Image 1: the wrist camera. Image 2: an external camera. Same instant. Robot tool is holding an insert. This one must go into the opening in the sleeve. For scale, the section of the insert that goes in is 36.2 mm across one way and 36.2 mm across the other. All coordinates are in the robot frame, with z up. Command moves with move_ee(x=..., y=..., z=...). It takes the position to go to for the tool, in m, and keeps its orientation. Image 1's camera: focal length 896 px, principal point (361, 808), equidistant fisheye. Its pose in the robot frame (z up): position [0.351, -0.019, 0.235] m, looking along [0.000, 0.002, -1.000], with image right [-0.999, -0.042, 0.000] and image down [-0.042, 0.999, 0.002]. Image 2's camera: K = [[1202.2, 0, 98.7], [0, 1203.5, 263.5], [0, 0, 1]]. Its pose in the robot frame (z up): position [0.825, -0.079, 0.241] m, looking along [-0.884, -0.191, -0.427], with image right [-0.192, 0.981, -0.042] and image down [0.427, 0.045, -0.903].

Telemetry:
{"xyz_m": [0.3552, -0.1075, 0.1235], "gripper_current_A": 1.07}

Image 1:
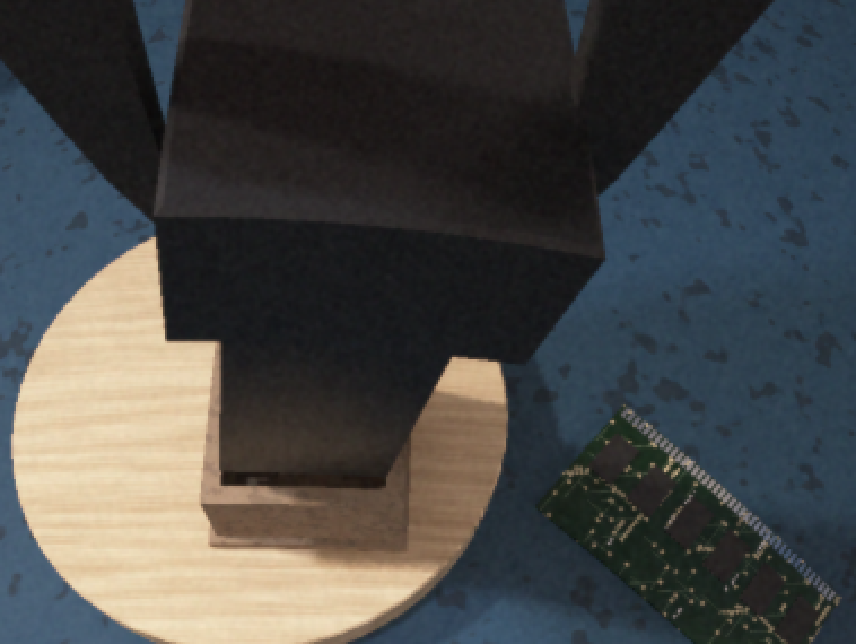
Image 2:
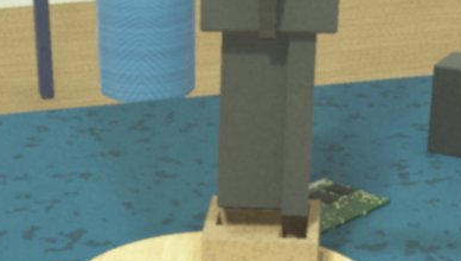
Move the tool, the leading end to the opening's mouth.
move_ee(x=0.3550, y=-0.1073, z=0.1177)
